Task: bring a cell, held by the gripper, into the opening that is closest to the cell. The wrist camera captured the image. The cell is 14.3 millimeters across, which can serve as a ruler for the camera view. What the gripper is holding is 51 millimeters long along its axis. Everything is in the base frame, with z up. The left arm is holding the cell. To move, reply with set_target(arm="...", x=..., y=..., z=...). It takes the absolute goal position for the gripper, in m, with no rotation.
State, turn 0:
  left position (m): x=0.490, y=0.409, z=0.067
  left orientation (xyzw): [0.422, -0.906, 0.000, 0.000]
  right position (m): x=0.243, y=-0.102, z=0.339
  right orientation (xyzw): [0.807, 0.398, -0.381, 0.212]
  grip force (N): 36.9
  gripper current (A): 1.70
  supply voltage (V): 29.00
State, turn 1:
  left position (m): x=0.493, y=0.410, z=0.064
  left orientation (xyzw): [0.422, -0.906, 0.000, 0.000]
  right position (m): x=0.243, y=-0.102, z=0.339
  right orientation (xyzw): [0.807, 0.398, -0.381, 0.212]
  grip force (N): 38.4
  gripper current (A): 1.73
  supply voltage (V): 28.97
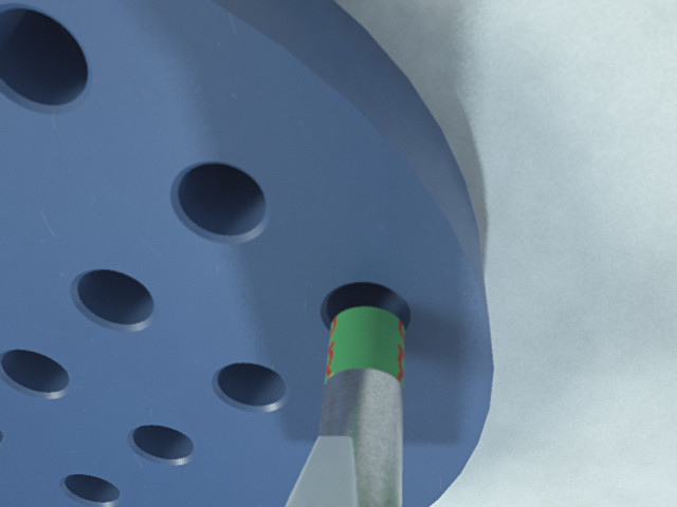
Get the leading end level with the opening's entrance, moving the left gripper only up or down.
set_target(arm="left", x=0.493, y=0.410, z=0.062)
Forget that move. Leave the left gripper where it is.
set_target(arm="left", x=0.493, y=0.410, z=0.064)
